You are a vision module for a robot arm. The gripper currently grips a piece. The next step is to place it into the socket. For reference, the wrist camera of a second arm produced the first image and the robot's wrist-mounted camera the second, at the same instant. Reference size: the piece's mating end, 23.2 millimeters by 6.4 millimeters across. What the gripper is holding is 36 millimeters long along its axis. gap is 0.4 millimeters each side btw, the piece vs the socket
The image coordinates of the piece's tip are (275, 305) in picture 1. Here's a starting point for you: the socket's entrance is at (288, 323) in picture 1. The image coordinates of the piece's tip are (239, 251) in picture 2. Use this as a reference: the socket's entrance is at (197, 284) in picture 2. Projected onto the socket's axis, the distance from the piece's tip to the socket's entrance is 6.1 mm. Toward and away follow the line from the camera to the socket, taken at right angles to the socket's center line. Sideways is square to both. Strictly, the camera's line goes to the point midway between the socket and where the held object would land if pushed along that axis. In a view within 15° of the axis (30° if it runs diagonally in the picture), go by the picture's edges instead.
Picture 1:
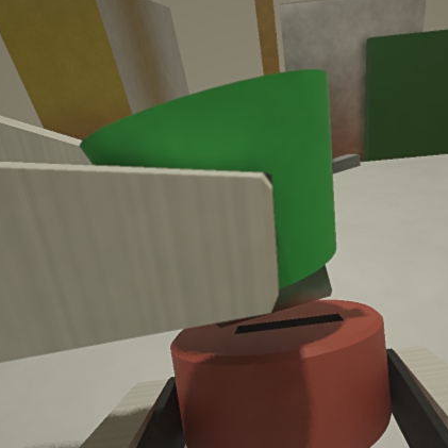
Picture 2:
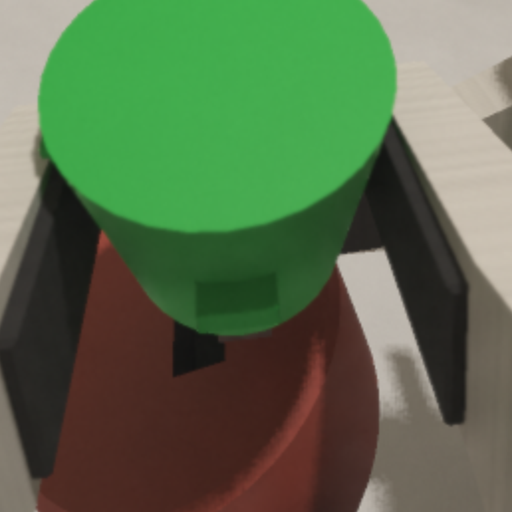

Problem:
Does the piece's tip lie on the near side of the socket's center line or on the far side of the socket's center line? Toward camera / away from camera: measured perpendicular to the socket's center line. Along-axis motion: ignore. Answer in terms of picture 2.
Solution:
Near side
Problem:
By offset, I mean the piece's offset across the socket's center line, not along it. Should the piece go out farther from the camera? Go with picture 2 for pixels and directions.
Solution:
Yes
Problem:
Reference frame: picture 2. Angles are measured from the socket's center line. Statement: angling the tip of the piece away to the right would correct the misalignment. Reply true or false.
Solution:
true
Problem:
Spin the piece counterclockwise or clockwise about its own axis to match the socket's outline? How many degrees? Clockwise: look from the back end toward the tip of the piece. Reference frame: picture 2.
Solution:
Counterclockwise, 2 deg
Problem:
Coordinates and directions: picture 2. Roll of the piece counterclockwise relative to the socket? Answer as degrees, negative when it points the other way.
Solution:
-2
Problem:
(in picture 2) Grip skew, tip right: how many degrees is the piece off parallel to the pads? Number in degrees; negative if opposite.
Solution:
0
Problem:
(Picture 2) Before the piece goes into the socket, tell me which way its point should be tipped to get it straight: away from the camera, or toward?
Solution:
Toward
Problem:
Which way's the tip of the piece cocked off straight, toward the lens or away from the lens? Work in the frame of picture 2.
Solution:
Away
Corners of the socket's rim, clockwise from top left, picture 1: (237, 326), (338, 313), (344, 320), (233, 334)
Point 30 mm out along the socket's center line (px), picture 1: (272, 188)
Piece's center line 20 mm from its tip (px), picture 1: (241, 208)
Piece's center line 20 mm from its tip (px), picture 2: (228, 155)
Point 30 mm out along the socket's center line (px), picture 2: (116, 126)
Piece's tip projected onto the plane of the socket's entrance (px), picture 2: (253, 281)
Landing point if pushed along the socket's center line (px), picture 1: (278, 335)
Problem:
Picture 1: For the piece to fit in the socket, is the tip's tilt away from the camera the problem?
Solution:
Yes
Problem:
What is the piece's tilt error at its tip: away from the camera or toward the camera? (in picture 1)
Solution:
The tip is off by 14° away from the camera.
